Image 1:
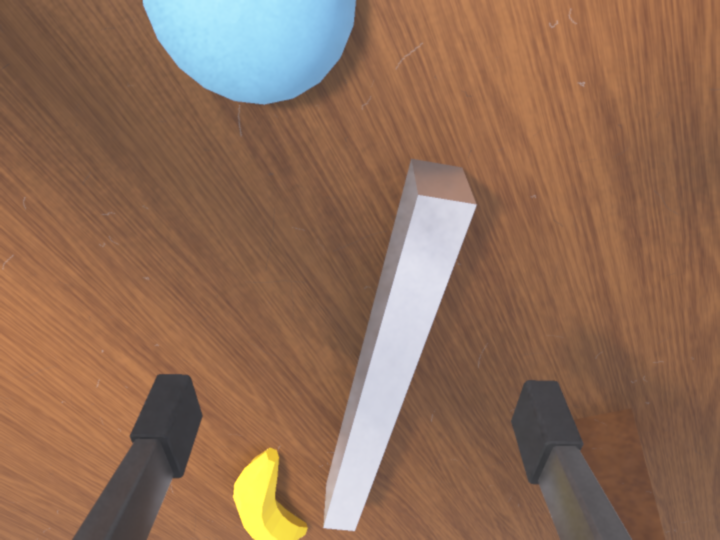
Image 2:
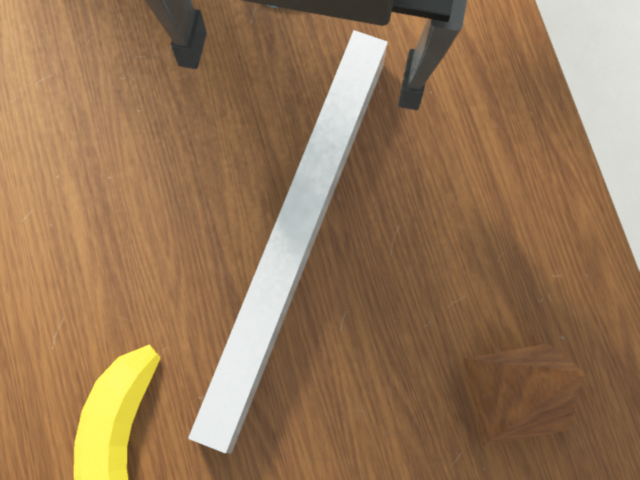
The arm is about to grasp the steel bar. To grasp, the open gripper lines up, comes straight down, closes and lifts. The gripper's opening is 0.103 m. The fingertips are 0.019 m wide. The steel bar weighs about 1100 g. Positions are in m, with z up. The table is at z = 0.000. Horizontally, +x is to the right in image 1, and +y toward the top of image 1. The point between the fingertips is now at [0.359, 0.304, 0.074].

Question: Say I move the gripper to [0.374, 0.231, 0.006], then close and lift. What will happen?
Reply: It's held firmly, and lifts cleanly.

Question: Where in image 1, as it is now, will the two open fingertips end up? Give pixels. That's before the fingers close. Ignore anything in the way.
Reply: [290, 379] and [484, 382]

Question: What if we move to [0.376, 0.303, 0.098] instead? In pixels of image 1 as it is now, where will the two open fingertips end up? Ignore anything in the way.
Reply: [232, 466] and [596, 472]

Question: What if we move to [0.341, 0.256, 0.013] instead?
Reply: [215, 356] and [426, 360]

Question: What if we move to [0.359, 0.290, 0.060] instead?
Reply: [216, 389] and [499, 394]

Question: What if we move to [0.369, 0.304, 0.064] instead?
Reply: [234, 371] and [536, 376]

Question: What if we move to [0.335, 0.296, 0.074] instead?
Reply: [130, 411] and [439, 416]

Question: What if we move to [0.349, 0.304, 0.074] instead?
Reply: [165, 396] and [484, 401]

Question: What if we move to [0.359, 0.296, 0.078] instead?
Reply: [199, 421] and [515, 426]
